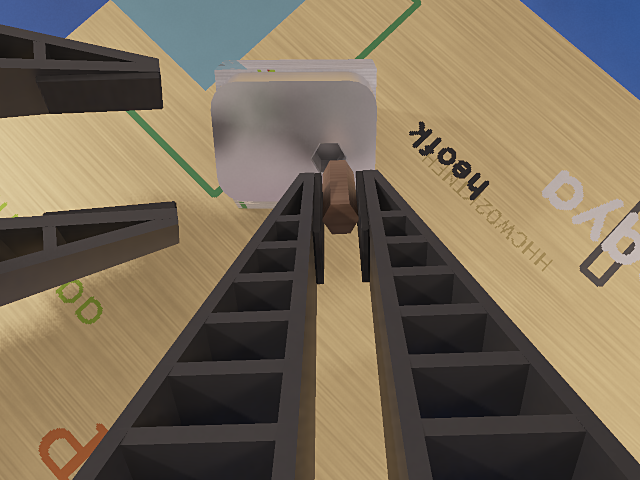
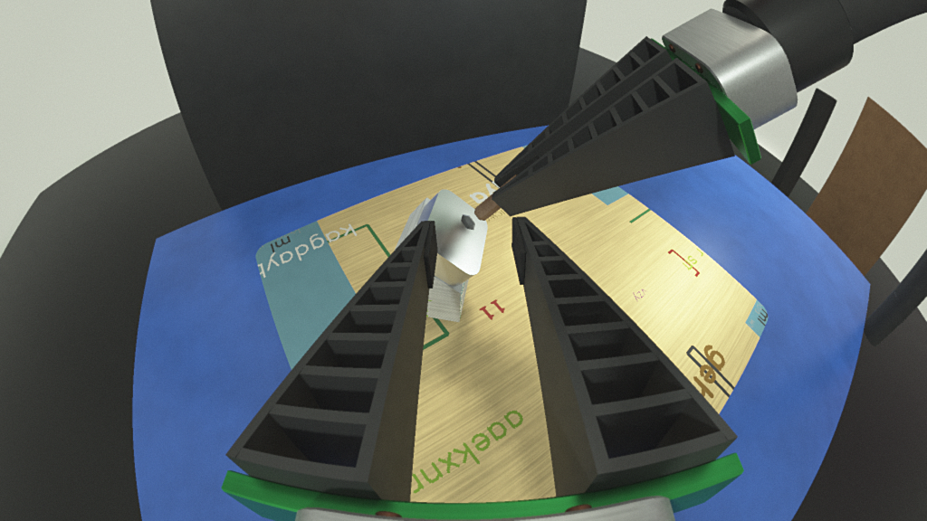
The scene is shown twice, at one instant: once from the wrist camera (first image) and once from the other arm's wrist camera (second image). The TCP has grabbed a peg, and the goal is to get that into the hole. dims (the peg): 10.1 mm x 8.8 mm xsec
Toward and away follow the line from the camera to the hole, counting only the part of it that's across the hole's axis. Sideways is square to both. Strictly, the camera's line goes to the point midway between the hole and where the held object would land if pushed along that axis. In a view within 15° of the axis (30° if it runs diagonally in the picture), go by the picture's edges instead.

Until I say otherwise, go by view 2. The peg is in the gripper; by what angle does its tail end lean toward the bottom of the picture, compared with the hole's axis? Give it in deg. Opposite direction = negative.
0
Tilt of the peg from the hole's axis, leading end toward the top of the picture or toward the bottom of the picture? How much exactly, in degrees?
0°
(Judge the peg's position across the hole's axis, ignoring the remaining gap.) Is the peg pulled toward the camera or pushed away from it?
pushed
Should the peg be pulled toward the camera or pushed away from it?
pulled
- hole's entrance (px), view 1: (329, 158)
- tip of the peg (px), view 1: (338, 173)
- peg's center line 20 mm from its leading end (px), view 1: (339, 195)
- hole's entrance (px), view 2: (468, 222)
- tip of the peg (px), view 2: (479, 214)
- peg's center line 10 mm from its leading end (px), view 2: (490, 206)
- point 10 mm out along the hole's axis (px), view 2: (478, 213)
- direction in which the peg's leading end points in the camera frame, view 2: [-0.62, 0.45, 0.65]
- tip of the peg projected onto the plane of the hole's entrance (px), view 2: (471, 221)
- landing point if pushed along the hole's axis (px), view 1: (337, 165)
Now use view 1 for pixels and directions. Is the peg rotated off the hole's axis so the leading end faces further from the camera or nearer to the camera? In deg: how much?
0°
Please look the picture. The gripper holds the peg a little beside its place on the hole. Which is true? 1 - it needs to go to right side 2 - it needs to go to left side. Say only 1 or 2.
2
